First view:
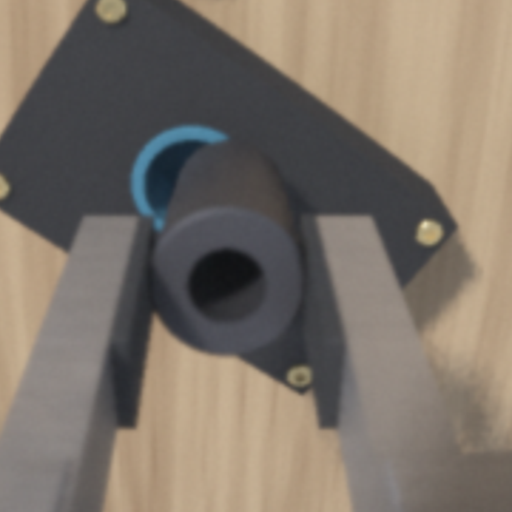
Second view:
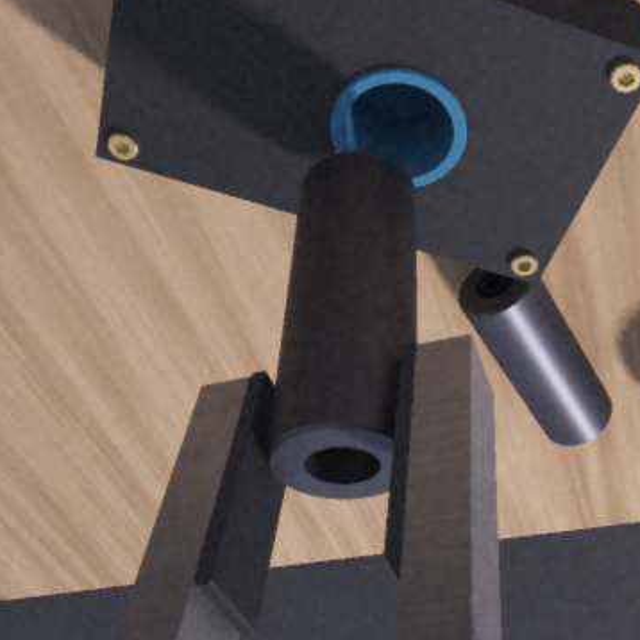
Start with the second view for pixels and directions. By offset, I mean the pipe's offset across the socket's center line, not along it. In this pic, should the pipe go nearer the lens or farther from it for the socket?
Nearer
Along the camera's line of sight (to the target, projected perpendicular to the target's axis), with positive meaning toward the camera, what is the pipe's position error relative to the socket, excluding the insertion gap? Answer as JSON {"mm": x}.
{"mm": -7.4}
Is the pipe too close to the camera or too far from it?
Too far
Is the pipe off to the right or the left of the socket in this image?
The left
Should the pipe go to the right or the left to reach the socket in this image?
The right
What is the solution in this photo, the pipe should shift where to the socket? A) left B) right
B
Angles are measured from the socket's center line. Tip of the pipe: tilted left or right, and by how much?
Left by 5°
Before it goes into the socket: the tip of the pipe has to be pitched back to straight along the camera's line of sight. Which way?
Away from the lens
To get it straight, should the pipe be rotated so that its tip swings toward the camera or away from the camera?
Away from the camera
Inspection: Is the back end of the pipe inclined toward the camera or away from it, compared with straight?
The back end is inclined 8° away from the camera.
